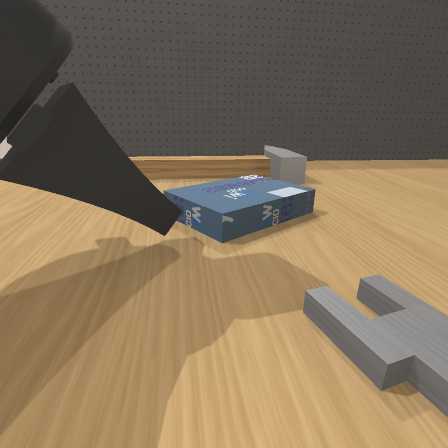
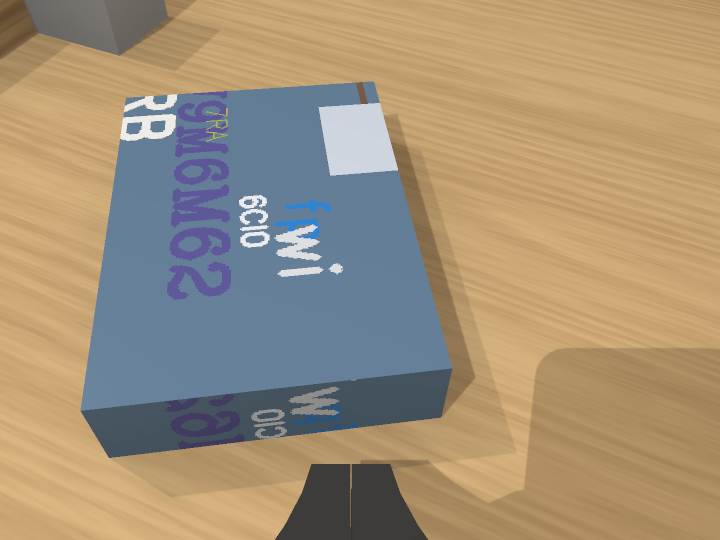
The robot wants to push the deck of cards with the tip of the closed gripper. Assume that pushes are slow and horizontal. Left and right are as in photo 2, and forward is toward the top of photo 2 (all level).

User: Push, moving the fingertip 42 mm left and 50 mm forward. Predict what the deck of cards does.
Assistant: It slides, and turns clockwise by about 25° (seen from above).
